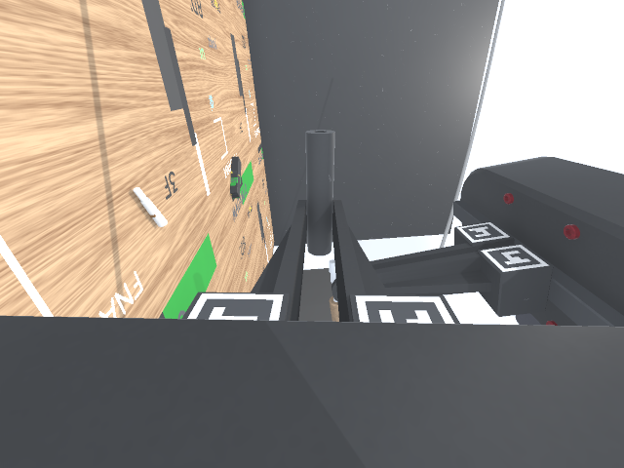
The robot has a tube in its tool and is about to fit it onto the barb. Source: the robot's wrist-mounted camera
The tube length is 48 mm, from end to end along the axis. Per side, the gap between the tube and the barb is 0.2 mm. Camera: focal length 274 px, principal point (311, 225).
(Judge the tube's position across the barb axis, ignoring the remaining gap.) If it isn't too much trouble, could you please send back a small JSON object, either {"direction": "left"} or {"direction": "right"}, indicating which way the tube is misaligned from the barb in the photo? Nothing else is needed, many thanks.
{"direction": "left"}

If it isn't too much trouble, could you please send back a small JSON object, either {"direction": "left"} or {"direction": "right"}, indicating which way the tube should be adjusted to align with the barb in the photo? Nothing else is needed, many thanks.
{"direction": "right"}

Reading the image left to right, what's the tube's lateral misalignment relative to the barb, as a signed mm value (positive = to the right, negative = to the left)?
-5 mm

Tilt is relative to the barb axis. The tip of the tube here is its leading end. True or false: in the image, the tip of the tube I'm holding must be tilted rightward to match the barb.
True

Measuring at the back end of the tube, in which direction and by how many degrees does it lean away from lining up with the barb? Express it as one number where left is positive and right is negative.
-8°

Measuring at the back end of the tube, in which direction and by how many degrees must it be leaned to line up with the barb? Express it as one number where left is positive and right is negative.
+8°

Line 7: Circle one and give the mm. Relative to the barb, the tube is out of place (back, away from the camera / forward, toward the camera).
Forward, toward the camera, 1 mm

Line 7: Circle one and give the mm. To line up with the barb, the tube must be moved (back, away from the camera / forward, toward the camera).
Back, away from the camera, 1 mm

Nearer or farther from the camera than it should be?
nearer

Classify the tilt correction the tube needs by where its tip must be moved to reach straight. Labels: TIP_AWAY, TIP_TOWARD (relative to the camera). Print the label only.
TIP_TOWARD

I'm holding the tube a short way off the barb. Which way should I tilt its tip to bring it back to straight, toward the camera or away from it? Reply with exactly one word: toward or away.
toward

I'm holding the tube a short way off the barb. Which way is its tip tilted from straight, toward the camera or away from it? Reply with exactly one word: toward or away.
away
